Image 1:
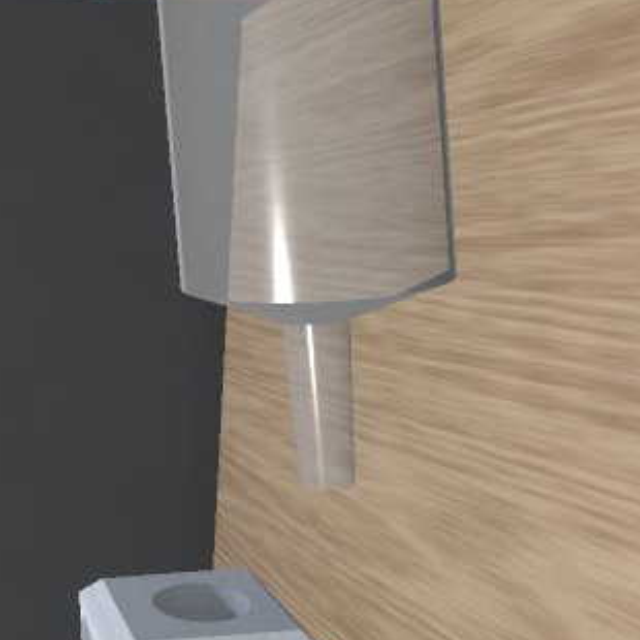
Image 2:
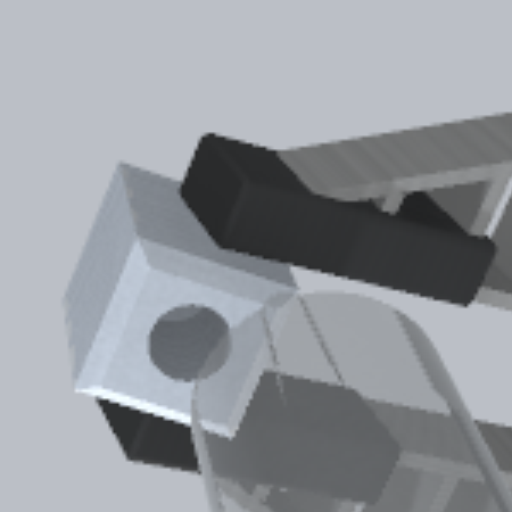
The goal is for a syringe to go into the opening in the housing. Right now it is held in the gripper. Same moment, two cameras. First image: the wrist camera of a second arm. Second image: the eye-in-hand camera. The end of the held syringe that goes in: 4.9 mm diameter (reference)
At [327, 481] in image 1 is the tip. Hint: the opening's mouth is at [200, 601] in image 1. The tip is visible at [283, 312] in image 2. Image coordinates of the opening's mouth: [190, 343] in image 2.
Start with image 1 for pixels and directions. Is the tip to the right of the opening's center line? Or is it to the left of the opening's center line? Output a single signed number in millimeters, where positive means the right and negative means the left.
10.0

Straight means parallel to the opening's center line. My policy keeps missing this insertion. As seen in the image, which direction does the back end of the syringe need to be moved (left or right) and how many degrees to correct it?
Right, 2 degrees

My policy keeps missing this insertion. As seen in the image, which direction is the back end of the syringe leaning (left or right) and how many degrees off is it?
Left, 2 degrees
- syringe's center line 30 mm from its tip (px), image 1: [299, 95]
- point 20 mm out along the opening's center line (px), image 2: [220, 453]
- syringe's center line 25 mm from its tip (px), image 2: [344, 474]
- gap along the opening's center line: 10.2 mm
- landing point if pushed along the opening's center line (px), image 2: [264, 264]
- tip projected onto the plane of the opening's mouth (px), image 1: [333, 610]
